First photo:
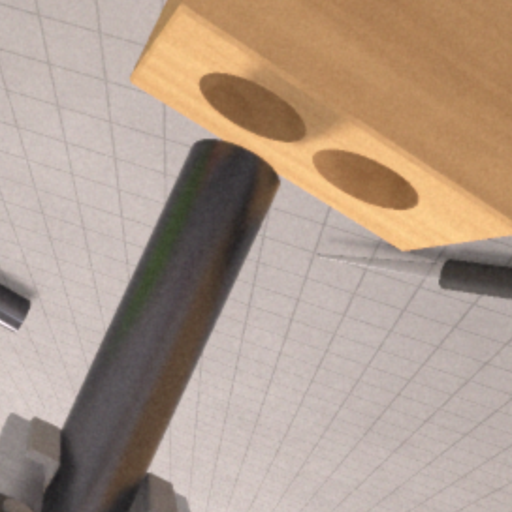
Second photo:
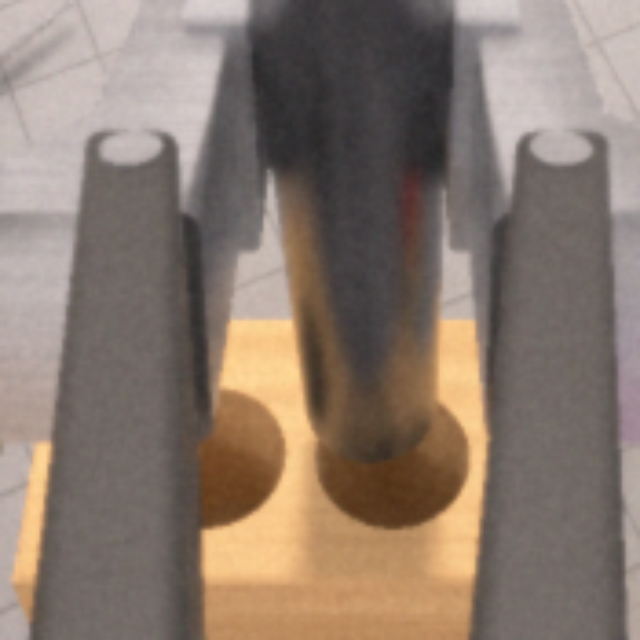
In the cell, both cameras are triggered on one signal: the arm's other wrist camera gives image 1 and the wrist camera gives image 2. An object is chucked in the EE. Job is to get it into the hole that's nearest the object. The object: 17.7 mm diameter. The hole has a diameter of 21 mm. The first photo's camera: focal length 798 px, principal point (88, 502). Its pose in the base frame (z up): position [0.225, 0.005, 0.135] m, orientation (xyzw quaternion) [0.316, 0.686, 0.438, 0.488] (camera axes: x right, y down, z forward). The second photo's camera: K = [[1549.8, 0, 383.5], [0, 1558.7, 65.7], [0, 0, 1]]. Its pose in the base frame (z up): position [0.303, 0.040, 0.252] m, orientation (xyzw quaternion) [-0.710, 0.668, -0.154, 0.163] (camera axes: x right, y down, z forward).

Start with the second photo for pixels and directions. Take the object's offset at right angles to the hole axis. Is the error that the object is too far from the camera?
Yes

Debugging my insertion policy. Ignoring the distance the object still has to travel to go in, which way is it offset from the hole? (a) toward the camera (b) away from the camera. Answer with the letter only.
b

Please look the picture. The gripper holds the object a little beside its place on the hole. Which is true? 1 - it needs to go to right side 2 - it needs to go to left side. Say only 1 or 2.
1

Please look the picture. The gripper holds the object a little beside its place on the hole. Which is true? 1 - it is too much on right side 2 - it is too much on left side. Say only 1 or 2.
2

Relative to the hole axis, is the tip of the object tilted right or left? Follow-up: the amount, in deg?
1° right

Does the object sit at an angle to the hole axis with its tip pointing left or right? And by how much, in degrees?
1° right

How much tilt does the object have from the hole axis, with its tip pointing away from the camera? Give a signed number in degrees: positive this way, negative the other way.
+7
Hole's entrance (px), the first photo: (252, 109)
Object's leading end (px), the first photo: (235, 167)
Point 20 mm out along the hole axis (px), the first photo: (198, 214)
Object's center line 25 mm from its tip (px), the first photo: (177, 292)
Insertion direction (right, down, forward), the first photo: [0.45, -0.88, -0.14]
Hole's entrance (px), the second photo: (392, 455)
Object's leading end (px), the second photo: (371, 398)
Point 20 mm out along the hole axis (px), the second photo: (393, 377)
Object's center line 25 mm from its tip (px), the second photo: (366, 312)
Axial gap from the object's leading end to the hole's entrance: 8.8 mm
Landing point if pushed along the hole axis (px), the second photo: (371, 432)
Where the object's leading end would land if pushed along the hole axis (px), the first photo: (258, 122)

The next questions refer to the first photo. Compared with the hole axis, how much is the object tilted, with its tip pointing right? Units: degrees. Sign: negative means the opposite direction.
-2

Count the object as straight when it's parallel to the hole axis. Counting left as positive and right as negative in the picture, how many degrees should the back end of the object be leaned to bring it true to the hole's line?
2°
